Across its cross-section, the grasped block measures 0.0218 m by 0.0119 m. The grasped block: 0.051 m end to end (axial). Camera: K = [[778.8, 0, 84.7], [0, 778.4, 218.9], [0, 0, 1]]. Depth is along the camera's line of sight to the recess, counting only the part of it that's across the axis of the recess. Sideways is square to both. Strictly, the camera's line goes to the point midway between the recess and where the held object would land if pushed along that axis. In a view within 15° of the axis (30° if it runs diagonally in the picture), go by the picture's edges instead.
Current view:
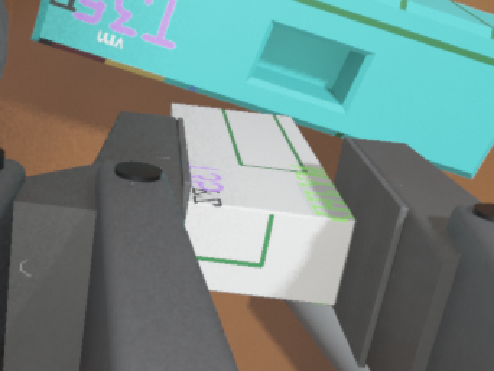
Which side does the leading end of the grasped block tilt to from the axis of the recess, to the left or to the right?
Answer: Left
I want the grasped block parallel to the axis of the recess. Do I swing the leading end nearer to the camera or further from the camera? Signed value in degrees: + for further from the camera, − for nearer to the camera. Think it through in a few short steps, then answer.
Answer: If it were straight, the grasped block would be seen about 23° from end-on
It's seen about 17° from end-on
Its rear end leans 23 - 17 = 6° nearer to the camera, so its leading end points further from the camera
Answer: -6
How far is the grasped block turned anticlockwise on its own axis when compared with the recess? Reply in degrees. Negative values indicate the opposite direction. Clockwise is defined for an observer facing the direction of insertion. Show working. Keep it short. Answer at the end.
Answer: Across its leading end, its midline runs from (167,134) to (284,147)
Matched to the recess, that would run from (170,122) to (280,158)
So it's rolled about 12° anticlockwise
Answer: 12
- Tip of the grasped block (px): (225,140)
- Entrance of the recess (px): (309,68)
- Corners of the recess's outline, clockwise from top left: (274,26), (367,57), (343,107), (252,78)
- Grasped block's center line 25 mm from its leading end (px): (238,185)
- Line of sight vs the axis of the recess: 20°
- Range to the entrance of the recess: 18.8 cm
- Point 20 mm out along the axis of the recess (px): (326,96)
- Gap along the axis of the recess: 39.8 mm
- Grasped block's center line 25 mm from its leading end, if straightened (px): (238,200)
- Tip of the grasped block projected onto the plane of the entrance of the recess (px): (211,76)
